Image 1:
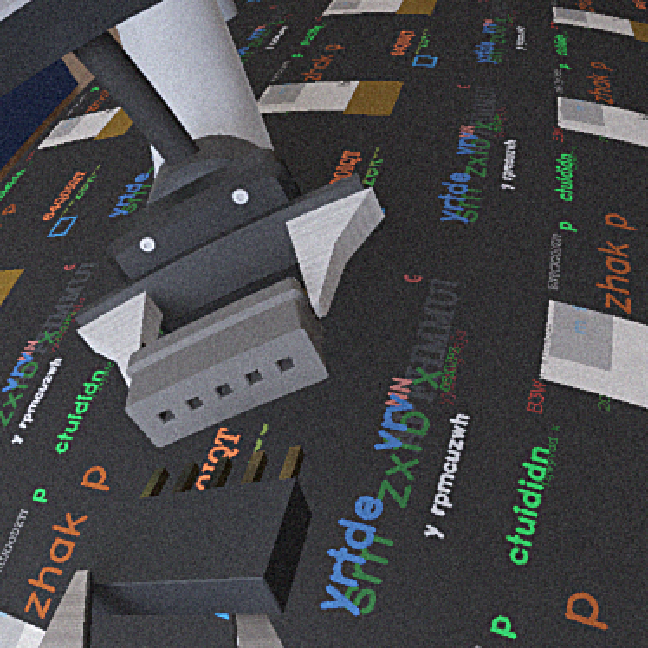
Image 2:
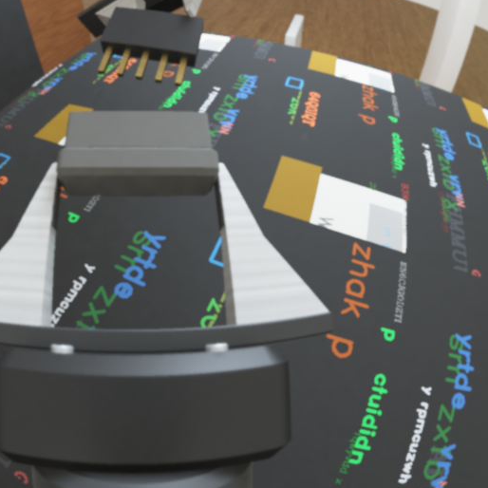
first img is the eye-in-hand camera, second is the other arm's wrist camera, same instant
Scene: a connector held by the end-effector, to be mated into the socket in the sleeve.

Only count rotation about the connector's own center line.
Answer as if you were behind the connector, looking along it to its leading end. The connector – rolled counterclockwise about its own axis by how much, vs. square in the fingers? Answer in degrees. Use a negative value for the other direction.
30
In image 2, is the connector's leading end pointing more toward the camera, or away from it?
toward
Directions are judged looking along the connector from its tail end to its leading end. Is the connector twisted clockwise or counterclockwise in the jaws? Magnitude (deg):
counterclockwise, 30°
